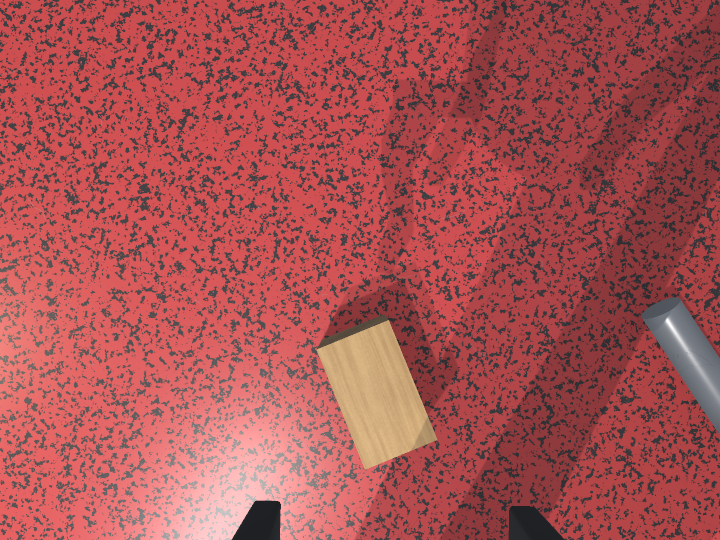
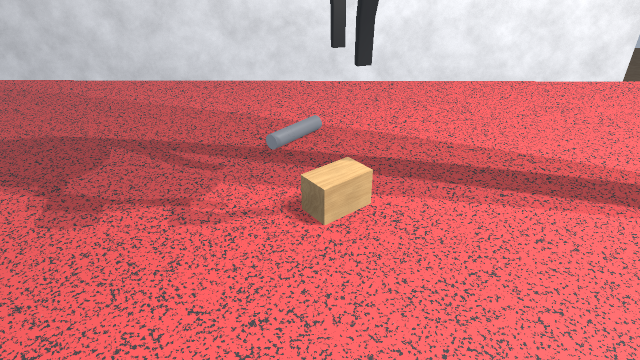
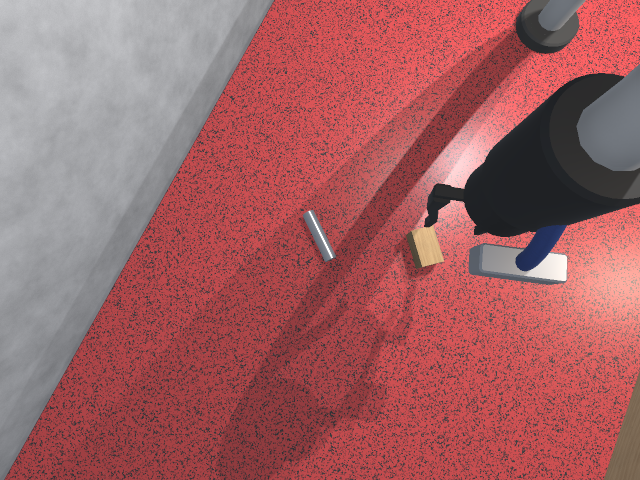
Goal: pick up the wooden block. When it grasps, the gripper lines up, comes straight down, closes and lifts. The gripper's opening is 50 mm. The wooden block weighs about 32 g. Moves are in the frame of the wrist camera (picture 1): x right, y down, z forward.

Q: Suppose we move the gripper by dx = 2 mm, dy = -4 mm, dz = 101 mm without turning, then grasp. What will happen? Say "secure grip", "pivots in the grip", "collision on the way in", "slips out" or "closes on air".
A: secure grip

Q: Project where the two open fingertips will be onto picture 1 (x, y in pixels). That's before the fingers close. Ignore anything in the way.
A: (322, 395) and (443, 398)

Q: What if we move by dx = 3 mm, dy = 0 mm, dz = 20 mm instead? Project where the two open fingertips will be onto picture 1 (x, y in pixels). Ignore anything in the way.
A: (305, 486) and (499, 490)

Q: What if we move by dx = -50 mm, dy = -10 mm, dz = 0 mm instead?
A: (49, 479) and (278, 484)

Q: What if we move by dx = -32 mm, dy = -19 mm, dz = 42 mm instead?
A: (192, 392) and (360, 396)

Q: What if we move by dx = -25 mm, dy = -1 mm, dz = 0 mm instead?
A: (165, 522) and (394, 527)

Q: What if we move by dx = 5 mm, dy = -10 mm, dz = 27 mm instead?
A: (312, 439) and (497, 443)

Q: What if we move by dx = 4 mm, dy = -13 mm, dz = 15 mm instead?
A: (305, 442) and (507, 447)
